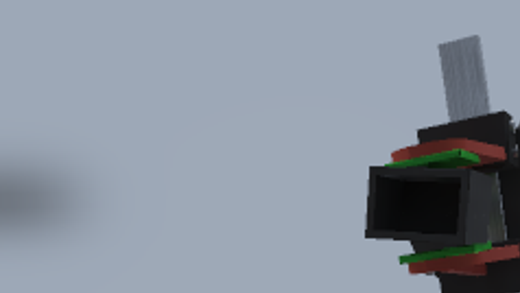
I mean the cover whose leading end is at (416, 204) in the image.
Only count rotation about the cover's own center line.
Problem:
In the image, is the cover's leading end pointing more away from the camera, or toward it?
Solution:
Toward
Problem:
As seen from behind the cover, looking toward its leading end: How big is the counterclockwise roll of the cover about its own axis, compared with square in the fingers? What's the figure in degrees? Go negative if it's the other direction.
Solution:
+12.8
